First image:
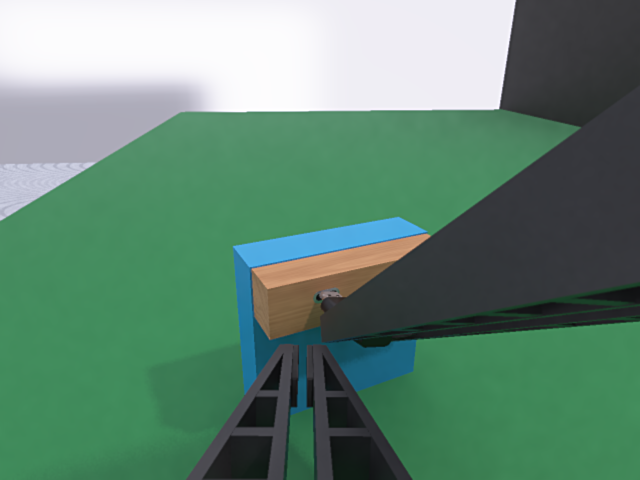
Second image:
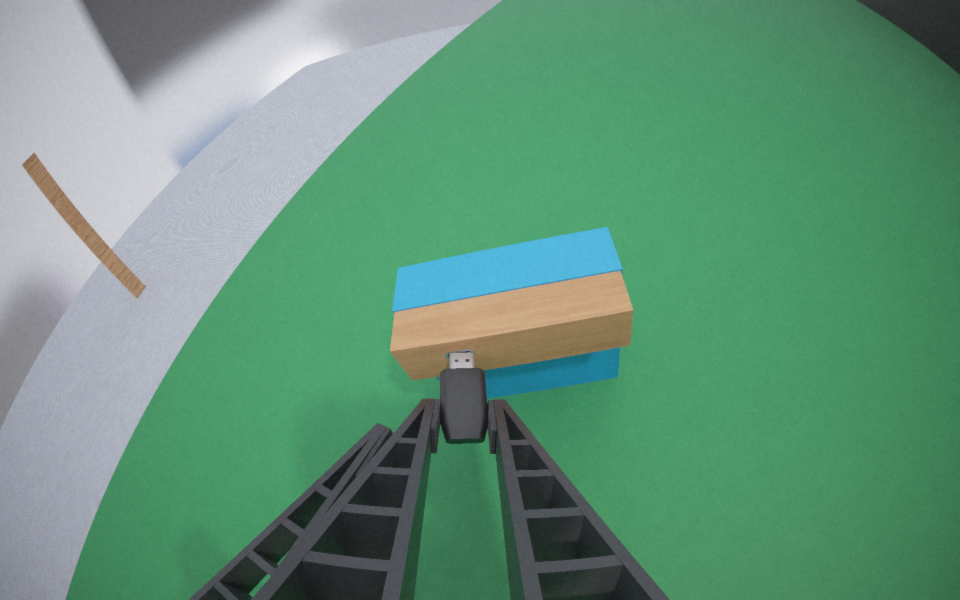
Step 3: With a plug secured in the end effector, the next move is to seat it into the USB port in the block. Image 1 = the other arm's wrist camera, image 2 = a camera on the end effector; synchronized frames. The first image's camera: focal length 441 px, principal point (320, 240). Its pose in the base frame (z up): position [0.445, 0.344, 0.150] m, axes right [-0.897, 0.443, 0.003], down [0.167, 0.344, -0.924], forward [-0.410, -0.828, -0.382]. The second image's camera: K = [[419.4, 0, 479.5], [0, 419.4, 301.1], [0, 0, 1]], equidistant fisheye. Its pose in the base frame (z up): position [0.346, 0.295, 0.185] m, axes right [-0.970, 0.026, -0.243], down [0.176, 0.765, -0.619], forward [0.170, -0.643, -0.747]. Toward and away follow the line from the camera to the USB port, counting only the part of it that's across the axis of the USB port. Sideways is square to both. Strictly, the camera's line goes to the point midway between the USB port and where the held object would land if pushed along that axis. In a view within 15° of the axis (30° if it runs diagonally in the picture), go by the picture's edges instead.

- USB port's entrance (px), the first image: (326, 295)
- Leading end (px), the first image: (328, 294)
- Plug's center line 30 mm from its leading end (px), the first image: (374, 338)
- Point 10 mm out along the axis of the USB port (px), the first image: (339, 308)
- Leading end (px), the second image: (461, 354)
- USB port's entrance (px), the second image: (459, 354)
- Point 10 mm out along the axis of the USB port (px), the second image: (459, 379)
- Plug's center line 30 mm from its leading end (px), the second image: (465, 436)
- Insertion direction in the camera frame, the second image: [-0.03, -0.77, 0.64]
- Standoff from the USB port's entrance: 0.3 mm
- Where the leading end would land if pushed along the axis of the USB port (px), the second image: (461, 353)
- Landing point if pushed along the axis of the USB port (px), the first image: (328, 293)
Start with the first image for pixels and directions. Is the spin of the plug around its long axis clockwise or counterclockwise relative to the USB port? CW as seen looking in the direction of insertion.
Clockwise
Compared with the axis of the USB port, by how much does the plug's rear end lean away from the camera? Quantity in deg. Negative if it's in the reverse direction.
2
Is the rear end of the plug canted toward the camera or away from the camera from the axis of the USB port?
Away
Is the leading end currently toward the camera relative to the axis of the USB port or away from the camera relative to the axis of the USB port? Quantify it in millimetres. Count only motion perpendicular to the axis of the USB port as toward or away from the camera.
Away, 0.1 mm
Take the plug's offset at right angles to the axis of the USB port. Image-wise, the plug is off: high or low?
High
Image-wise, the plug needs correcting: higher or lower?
Lower
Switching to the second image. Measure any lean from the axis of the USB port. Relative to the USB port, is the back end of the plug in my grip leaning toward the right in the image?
Yes
